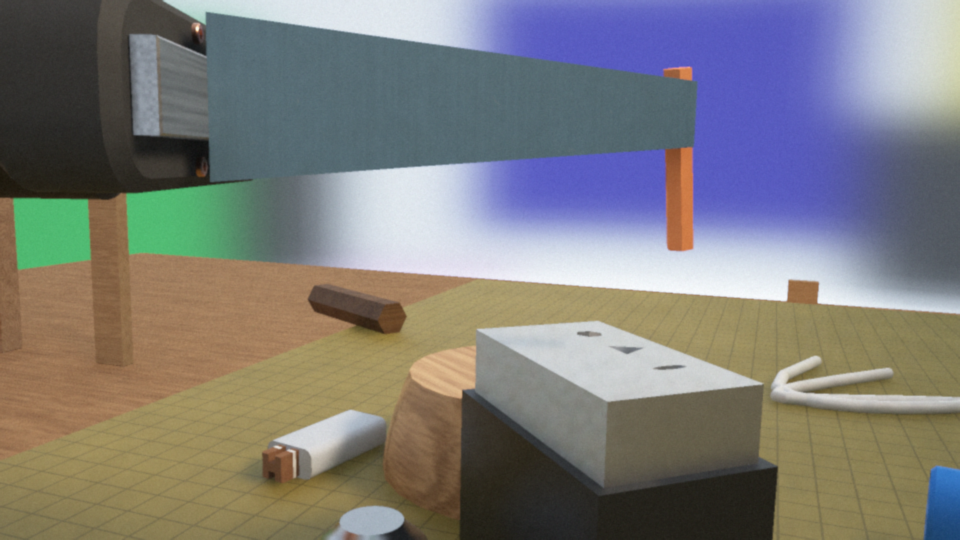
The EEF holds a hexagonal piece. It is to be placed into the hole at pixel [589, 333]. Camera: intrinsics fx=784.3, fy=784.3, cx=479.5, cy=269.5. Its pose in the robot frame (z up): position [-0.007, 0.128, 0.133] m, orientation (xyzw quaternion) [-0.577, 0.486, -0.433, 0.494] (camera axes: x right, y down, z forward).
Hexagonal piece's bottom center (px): [679, 248]
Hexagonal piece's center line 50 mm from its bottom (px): [677, 69]
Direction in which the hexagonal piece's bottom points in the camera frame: [0.08, 0.96, 0.27]
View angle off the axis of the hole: 77.7°
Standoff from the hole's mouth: 30.4 mm
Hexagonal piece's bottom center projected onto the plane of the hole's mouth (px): [674, 351]
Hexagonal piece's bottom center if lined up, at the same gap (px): [593, 239]
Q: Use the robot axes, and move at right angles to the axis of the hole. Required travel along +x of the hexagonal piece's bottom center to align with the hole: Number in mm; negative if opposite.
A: 17.5
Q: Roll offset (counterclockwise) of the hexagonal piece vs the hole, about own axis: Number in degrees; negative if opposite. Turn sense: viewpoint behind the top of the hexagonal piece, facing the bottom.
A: 2.2
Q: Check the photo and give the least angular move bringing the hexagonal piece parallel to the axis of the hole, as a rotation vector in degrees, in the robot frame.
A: [5, 8, 0]
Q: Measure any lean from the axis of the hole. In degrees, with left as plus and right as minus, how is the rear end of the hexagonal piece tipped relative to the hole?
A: +4.2°
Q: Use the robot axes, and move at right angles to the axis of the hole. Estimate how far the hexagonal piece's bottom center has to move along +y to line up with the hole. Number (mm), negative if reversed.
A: 25.0
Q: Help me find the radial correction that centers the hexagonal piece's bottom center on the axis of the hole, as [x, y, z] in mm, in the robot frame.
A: [17.5, 25.0, 0.0]
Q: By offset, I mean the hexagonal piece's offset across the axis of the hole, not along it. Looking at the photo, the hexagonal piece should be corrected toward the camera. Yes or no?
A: No
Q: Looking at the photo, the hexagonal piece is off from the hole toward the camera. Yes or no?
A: Yes
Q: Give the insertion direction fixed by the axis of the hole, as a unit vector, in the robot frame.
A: [0.00, 0.00, -1.00]
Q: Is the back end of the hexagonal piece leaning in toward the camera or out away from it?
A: toward
